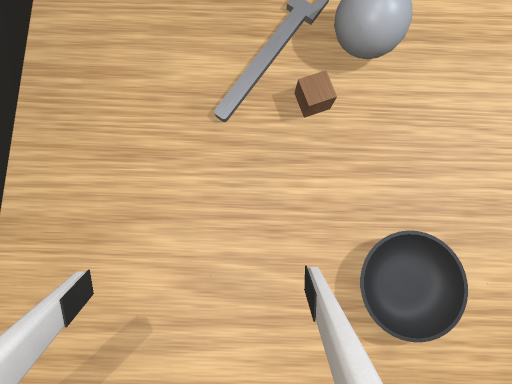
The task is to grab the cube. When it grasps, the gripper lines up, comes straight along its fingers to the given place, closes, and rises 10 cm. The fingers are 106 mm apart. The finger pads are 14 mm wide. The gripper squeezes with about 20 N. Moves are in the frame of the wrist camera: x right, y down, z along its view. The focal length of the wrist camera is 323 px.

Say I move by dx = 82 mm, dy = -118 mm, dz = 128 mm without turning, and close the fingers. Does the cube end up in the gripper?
Yes.
